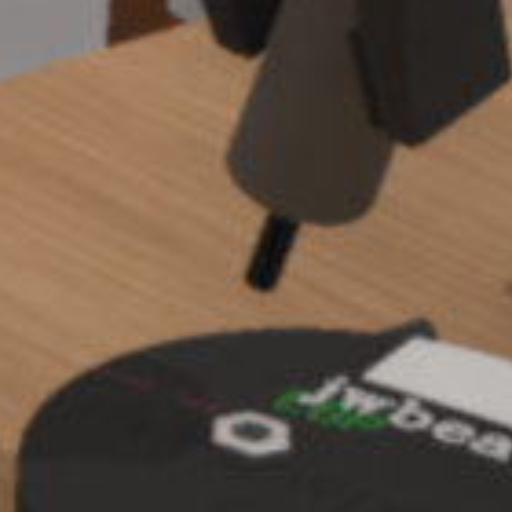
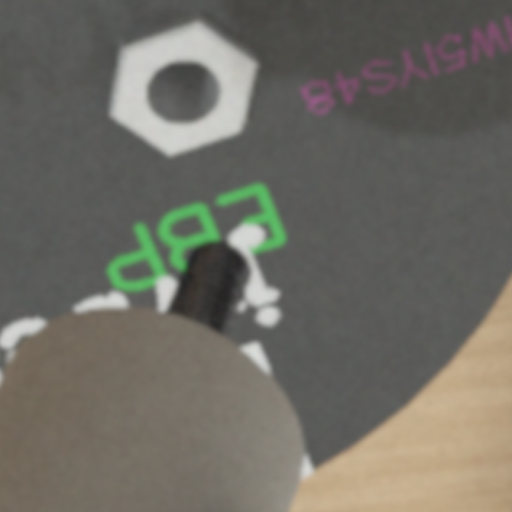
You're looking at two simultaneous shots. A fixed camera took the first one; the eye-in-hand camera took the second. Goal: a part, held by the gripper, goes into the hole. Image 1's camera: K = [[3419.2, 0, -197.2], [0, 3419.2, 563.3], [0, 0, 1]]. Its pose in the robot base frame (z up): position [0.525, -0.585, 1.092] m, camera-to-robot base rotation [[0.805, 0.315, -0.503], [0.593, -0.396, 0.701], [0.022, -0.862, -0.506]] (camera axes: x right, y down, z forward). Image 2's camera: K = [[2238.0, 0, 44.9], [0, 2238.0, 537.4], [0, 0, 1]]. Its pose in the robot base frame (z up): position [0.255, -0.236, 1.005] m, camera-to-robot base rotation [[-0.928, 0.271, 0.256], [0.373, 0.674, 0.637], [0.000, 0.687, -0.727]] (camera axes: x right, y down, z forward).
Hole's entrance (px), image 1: x=251, y=431
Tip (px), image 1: x=260, y=281
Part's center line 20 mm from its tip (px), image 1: x=295, y=189
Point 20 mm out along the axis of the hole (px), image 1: x=261, y=326
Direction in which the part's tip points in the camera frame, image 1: [-0.20, 0.69, 0.69]
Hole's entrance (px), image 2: x=183, y=92
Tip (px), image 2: x=220, y=266
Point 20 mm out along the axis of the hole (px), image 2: x=193, y=213
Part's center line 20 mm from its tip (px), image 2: x=159, y=409
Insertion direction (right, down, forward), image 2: [0.00, -0.69, 0.73]
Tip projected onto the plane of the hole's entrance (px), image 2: x=204, y=96
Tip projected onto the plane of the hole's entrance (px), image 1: x=245, y=425
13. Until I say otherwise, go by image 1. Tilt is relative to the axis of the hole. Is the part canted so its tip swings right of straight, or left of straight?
Left
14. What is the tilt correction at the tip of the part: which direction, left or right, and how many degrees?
Right, 12°
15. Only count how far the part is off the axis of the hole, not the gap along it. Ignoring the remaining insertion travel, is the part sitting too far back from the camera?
Yes.
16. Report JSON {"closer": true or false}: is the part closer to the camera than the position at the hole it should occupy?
{"closer": false}
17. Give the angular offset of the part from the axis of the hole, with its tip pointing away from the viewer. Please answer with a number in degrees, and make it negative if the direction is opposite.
13
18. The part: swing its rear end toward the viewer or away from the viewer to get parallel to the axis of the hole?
Away
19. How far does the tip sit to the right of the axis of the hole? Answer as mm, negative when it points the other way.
-1
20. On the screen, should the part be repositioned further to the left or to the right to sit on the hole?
It should be repositioned further to the right.
